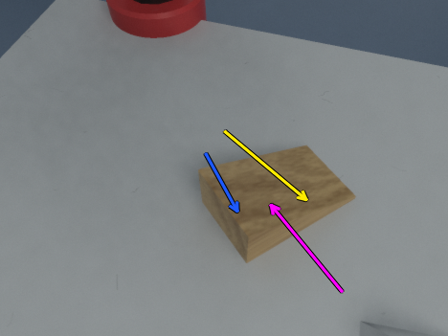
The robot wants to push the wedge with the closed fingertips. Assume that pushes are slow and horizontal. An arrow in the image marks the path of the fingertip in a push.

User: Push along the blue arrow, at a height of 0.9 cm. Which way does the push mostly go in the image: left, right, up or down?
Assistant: down

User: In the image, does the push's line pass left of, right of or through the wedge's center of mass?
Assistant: Left of it

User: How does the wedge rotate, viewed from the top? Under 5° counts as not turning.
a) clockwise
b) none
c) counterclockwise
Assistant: c
